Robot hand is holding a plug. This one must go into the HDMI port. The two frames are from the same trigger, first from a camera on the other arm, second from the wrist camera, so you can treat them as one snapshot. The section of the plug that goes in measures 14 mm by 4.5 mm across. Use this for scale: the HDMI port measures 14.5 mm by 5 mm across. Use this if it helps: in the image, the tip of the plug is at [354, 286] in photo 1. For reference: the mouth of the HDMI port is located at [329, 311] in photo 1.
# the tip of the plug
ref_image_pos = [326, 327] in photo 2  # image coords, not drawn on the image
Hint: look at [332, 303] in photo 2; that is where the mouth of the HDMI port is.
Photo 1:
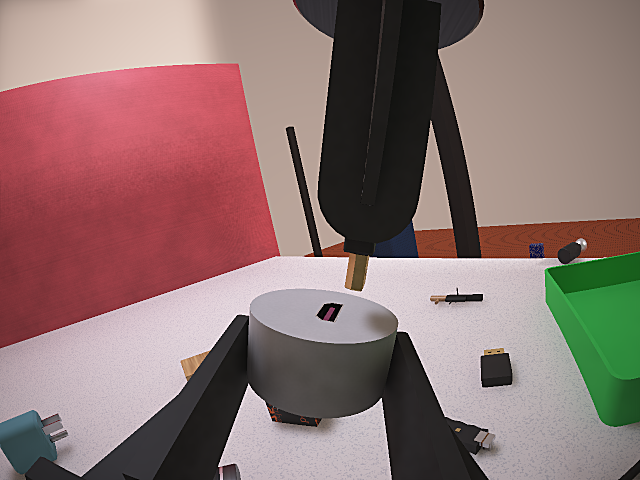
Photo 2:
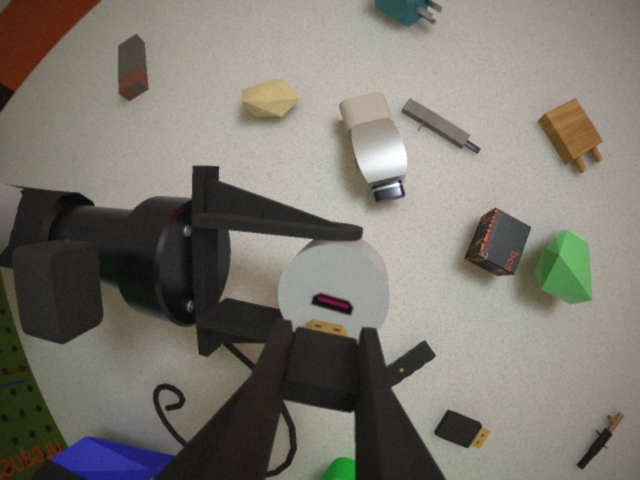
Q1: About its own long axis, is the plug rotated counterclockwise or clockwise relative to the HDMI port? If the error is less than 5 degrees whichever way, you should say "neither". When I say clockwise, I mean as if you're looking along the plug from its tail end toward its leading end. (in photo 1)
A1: neither
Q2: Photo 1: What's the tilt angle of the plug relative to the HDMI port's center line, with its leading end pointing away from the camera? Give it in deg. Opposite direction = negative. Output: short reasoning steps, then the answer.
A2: If it were straight, the plug would be seen about 75° from end-on
It's seen about 81° from end-on
Its tail end leans 81 - 75 = 6° farther from the camera, so its leading end points closer to the camera
Final answer: -6
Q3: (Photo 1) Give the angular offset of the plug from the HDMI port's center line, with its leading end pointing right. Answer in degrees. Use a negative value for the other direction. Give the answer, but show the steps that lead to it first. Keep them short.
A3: Leading end at [354, 286]
10 mm back along its center line: [360, 248]
If it were straight, that would be at [360, 248]
The difference has a component of 0.7 px right
At about 3.88 px/mm, that's 0.7 / 3.88 = 0.2 mm
Its tail end leans asin(0.2 / 10) = 1° that way, so its leading end points left
Final answer: -1
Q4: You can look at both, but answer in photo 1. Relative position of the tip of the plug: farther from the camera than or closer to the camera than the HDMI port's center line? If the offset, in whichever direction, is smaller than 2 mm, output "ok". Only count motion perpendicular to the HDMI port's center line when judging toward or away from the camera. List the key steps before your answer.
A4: Photo 1: leading end at [354, 286], HDMI port at [329, 311]
Photo 2: leading end at [326, 327], HDMI port at [332, 303]
Let g be the gap along the axis, d the offset away from photo 1's camera, and s the offset to the right in photo 1
s ≈ 5.8 mm
In photo 1 it looks 7.2 mm out along the axis: 0.94 g + 0.34 d - 0.01 s = 7.2
In photo 2 it looks 0.7 mm across the axis (right is positive): 0.98 d + 0.17 s = 0.7
Solving: g = 7.8 mm, d = -0.3 mm
Final answer: ok
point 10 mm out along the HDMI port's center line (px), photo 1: [334, 275]
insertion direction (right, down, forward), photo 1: [-0.11, 0.98, 0.14]
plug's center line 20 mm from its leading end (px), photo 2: [323, 361]
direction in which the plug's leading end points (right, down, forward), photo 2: [0.06, -0.24, 0.97]
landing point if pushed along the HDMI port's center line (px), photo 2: [329, 317]
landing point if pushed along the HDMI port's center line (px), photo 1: [350, 314]
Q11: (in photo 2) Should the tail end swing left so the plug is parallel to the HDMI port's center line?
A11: yes
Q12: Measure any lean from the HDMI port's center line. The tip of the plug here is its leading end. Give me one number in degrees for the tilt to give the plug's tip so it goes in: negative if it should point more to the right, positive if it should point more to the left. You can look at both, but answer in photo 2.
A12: -6°
